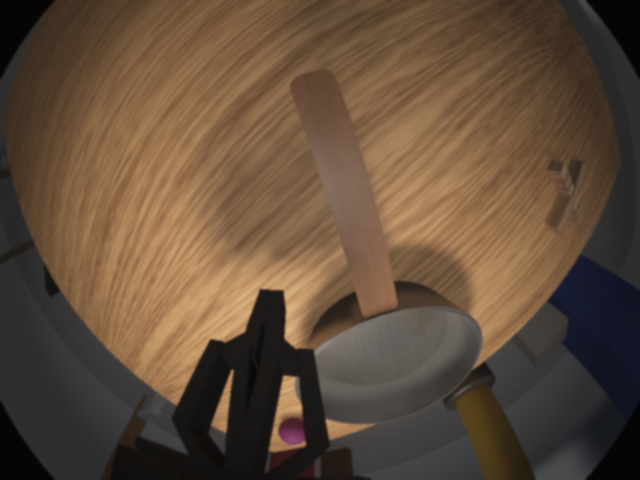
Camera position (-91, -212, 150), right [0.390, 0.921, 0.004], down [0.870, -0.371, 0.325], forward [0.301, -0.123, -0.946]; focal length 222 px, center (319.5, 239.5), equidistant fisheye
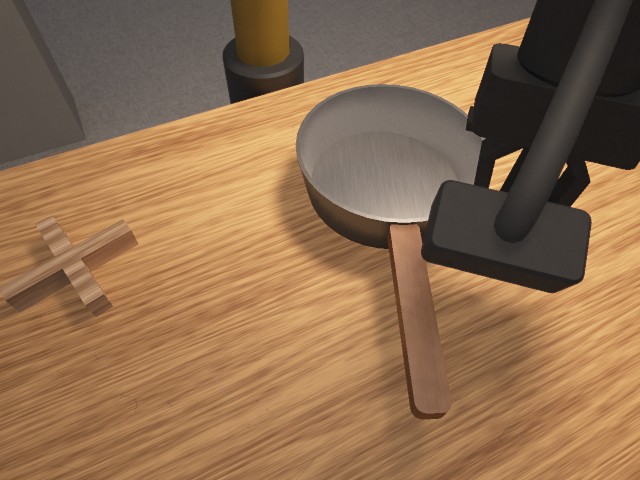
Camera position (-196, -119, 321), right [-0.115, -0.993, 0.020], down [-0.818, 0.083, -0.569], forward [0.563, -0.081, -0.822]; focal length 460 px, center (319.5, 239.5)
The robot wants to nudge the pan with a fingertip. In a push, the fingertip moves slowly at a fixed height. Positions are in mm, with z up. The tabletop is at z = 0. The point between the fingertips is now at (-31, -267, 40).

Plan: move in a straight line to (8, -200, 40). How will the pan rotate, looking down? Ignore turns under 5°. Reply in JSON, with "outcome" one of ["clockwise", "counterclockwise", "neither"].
{"outcome": "clockwise"}

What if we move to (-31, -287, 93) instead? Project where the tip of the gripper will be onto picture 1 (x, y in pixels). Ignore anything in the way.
(218, 373)

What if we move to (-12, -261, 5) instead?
(300, 291)

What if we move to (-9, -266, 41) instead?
(292, 326)

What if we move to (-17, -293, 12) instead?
(259, 304)

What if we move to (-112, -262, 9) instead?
(236, 170)

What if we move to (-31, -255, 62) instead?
(287, 316)

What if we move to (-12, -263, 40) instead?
(293, 321)
